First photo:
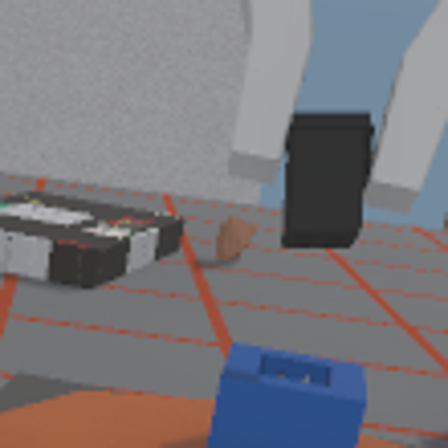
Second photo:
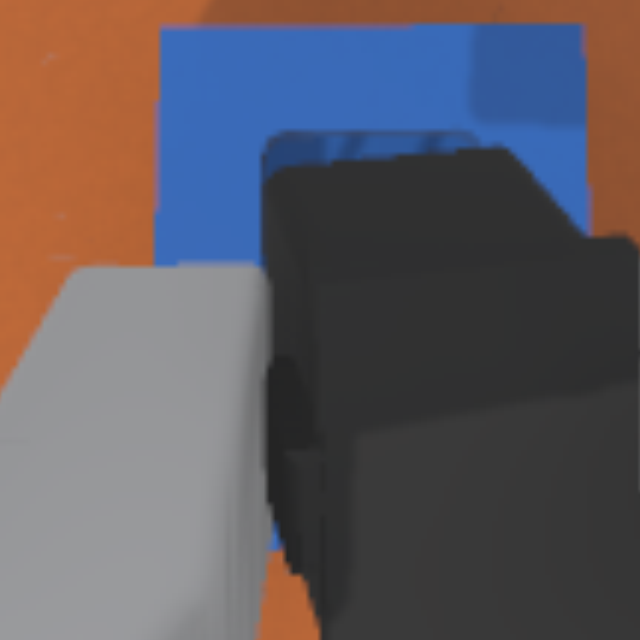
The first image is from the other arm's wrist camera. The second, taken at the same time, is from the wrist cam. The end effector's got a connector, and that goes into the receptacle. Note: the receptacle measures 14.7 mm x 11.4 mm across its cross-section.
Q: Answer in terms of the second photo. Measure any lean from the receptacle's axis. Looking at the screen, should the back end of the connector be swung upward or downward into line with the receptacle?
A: upward

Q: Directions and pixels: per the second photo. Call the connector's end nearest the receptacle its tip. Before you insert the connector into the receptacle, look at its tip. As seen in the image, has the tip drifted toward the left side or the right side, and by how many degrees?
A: The left side, 8.8 degrees

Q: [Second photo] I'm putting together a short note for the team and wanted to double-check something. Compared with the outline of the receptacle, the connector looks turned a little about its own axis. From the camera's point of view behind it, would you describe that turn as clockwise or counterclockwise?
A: Counterclockwise

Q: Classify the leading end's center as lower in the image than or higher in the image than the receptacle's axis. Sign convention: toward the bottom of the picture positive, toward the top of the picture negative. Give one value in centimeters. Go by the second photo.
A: 0.2

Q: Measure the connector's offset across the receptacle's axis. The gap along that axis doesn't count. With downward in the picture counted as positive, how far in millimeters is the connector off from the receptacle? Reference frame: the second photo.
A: +2 mm

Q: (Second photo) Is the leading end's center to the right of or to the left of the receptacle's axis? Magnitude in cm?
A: Right, 0.1 cm

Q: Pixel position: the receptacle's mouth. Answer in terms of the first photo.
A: [295, 370]

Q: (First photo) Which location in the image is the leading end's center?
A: [319, 240]

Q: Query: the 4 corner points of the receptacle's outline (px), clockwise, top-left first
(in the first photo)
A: [262, 354], [331, 366], [331, 387], [257, 374]

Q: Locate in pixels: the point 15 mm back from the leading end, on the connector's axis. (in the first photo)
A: [325, 143]

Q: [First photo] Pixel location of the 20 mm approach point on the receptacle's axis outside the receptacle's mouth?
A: [322, 245]

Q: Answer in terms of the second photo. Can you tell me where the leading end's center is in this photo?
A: [397, 321]

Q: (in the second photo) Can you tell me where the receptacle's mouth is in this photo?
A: [373, 278]

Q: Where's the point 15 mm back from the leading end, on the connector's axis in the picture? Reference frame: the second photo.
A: [472, 462]

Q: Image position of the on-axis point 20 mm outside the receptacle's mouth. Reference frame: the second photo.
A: [383, 280]

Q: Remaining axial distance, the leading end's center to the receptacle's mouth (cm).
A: 2.0 cm

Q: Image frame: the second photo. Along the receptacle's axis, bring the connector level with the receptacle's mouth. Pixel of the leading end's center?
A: [384, 312]

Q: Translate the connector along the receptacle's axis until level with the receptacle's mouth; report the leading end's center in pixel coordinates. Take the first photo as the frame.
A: [292, 367]

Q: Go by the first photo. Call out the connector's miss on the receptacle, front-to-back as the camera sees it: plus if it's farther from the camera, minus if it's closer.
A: +2 mm

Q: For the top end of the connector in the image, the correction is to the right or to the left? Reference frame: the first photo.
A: right

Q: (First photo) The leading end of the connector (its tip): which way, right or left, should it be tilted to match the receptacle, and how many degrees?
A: Left, 8.9°
